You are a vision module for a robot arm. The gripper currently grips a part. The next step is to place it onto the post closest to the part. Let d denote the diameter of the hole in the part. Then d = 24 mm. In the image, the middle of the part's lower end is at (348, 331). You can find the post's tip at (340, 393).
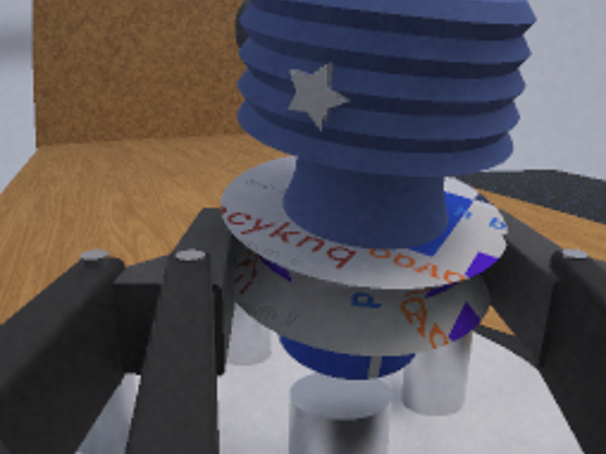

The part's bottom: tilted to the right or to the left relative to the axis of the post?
Left
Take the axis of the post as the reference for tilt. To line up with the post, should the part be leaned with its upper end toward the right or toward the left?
Its upper end should be leaned toward the left.
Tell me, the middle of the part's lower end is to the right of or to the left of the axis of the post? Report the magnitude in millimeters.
Right, 1.2 mm
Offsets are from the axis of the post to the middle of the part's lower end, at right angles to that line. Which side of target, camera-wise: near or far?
Far.
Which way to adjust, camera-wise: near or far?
Near.
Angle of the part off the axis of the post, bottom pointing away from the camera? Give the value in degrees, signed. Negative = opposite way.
15
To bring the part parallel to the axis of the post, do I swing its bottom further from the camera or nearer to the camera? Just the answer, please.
Nearer
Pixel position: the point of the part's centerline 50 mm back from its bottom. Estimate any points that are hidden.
(376, 119)
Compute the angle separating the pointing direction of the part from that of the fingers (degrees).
78 degrees
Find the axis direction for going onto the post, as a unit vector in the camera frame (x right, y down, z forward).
[0.01, 0.97, 0.24]
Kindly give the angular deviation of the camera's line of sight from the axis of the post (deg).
61 degrees
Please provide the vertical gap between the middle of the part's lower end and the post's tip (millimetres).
12.5 mm
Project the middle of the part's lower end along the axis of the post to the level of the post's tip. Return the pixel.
(346, 380)
